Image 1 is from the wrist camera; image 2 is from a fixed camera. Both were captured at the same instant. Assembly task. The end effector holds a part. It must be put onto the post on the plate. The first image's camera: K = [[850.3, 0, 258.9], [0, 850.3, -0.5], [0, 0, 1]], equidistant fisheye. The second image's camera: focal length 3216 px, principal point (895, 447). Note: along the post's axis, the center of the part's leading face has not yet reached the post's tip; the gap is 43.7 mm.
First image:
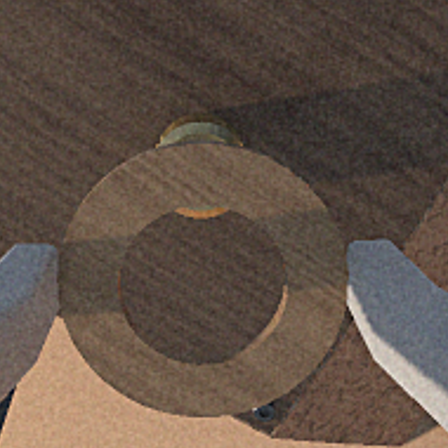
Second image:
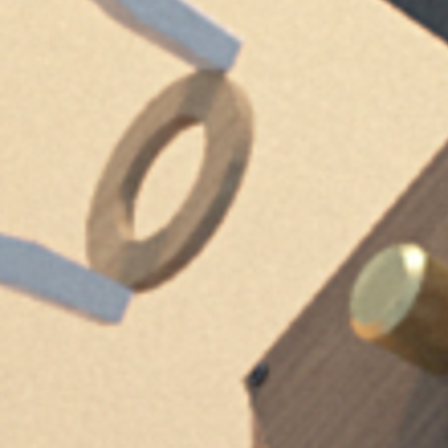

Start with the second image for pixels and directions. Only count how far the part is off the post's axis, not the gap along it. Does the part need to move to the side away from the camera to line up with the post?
No
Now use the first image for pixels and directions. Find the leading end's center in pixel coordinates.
(202, 279)
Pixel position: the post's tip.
(200, 172)
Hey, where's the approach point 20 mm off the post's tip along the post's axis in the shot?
(200, 190)
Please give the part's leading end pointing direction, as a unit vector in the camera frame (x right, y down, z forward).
[-0.08, 0.03, 1.00]
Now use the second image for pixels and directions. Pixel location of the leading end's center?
(177, 186)
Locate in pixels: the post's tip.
(379, 286)
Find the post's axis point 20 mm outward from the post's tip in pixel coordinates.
(301, 242)
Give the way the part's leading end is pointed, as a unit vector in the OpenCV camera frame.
[0.65, 0.39, 0.65]
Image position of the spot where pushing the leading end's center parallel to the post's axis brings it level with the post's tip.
(350, 284)
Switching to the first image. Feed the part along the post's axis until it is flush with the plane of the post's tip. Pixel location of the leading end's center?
(202, 219)
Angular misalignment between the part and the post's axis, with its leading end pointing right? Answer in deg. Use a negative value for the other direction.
-1
